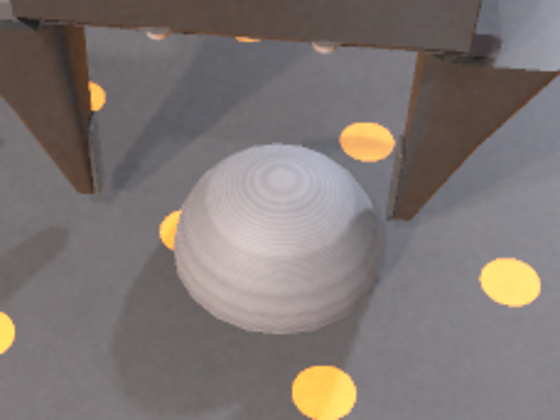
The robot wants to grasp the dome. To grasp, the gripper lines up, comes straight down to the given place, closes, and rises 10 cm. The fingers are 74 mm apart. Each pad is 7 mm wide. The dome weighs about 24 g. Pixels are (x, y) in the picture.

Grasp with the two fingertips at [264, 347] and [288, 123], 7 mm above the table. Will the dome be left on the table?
No.
